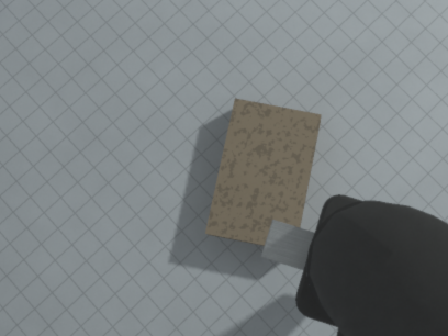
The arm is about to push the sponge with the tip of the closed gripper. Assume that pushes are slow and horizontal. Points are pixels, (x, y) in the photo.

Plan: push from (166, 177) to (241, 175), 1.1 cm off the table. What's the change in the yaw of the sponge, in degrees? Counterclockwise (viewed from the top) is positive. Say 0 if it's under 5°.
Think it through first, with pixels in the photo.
In the photo, it goes mostly right.
The center of mass is at (265, 175).
The push's line passes through the center of mass.
Pushing right, through the center of mass, slides it with almost no turn.
Answer: 0
